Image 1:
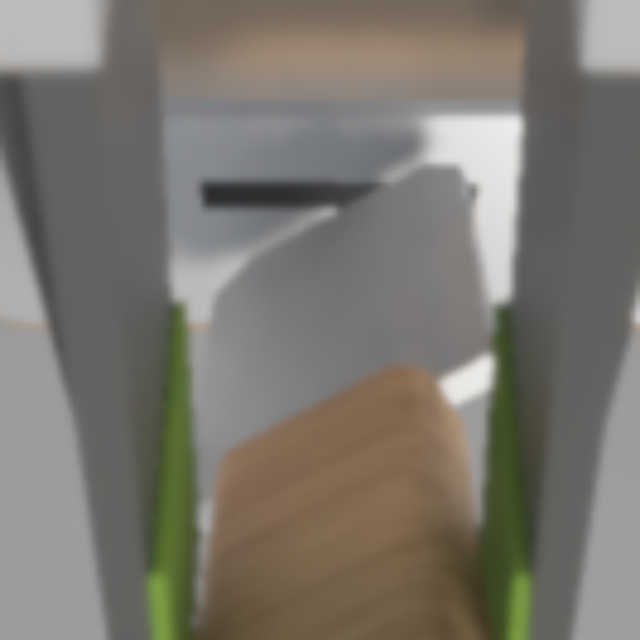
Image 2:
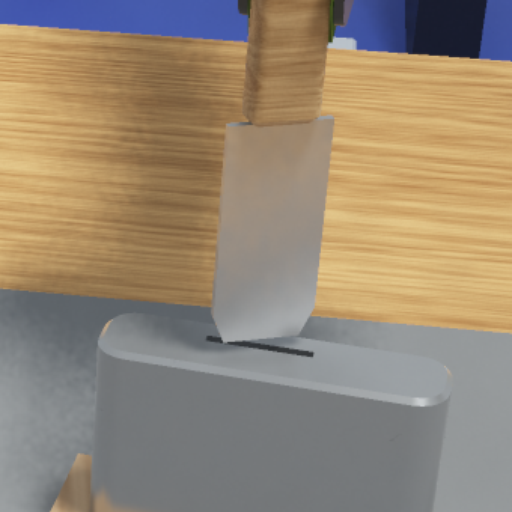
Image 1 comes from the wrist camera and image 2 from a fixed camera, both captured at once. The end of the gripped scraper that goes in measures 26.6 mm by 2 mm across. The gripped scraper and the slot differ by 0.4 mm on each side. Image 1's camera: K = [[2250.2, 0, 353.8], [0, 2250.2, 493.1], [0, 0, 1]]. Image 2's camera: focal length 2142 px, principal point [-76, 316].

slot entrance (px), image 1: [339, 195]
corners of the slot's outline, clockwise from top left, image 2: [207, 335], [314, 352], [312, 357], [204, 340]
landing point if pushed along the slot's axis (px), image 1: [340, 205]
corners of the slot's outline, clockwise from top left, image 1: [200, 181], [477, 182], [477, 210], [201, 209]

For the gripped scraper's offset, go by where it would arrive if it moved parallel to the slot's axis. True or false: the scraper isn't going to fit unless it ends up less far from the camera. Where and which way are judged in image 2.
False

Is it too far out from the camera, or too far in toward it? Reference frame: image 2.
Too far in toward the camera, 1 mm.
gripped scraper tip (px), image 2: [260, 337]

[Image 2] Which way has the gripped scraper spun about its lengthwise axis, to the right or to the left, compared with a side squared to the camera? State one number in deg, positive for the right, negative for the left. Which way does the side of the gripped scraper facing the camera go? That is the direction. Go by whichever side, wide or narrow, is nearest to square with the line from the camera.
22
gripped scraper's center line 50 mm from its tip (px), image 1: [340, 400]
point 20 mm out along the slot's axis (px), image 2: [265, 276]

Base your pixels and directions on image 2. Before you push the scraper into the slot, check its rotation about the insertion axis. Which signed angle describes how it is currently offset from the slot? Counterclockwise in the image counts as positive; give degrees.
+29°

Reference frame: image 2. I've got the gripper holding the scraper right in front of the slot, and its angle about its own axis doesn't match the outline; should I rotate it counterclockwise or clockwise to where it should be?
Rotate it 29° clockwise.
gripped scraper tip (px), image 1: [340, 214]
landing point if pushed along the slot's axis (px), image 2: [259, 348]
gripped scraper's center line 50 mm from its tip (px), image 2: [277, 157]
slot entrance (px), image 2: [259, 346]

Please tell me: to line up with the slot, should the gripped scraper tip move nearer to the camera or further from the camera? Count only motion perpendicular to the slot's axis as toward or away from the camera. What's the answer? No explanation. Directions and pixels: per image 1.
nearer
